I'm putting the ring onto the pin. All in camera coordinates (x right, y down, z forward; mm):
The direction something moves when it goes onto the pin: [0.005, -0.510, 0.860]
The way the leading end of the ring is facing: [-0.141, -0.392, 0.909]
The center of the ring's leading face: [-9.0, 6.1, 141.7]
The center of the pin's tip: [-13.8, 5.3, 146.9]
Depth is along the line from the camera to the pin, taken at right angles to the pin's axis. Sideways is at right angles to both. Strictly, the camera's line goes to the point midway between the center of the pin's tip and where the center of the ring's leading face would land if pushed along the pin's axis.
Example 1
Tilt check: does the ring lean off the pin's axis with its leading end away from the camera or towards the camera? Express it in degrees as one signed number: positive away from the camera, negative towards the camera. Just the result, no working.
9

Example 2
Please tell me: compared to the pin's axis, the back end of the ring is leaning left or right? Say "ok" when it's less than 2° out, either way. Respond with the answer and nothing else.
right

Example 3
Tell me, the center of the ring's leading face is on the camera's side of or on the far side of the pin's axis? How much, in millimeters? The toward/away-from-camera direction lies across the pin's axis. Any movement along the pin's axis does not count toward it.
camera's side, 2.7 mm

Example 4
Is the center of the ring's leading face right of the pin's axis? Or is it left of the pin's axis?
right
